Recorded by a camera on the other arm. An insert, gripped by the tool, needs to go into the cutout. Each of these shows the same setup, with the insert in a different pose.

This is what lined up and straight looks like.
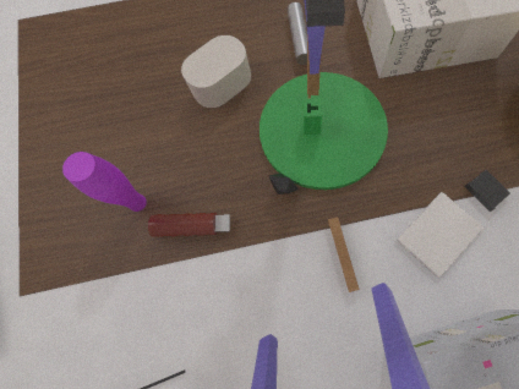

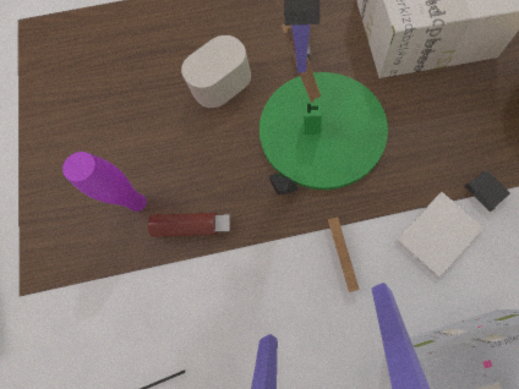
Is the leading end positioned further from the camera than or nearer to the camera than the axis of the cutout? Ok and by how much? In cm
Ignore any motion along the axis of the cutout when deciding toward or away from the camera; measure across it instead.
Nearer, 0.12 cm
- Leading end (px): [315, 97]

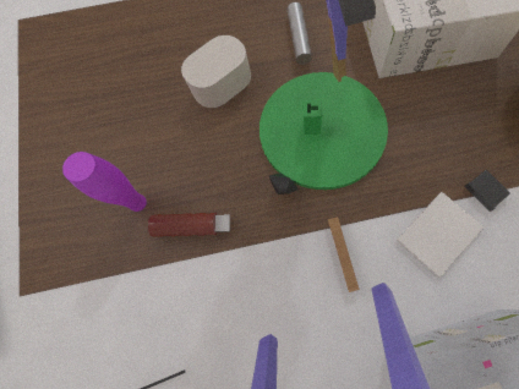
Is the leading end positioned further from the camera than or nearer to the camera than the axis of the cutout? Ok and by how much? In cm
Further, 2.61 cm
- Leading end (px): [340, 76]

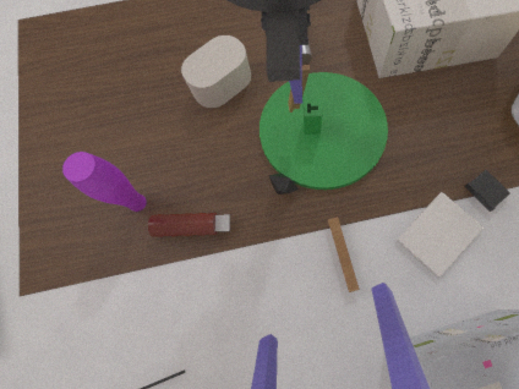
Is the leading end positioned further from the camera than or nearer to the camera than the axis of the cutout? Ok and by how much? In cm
Further, 0.04 cm
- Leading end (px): [294, 107]

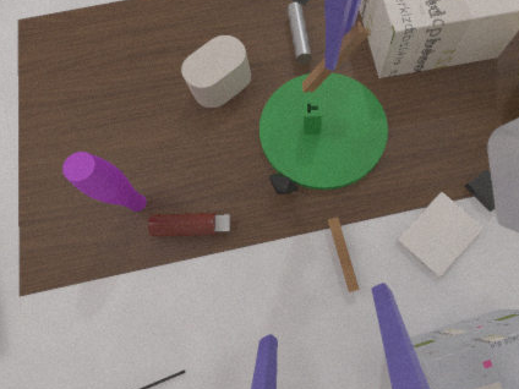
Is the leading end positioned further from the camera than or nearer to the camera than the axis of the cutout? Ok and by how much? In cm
Nearer, 0.19 cm
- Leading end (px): [307, 89]

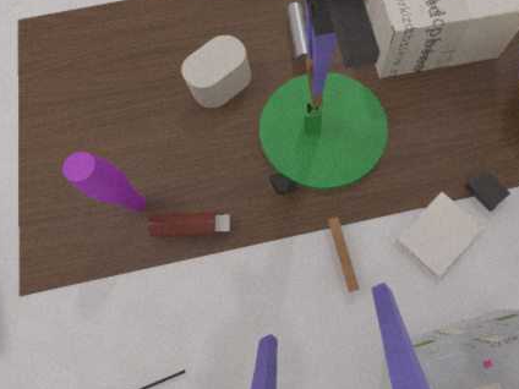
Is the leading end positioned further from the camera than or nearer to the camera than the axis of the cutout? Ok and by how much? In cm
Further, 0.05 cm
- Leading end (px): [317, 104]

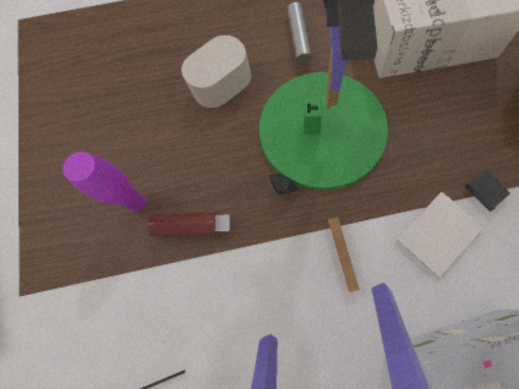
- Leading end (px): [331, 104]

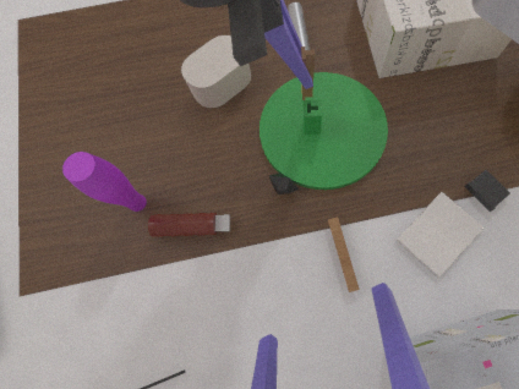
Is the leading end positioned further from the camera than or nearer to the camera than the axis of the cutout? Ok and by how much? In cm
Further, 0.94 cm
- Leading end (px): [307, 95]
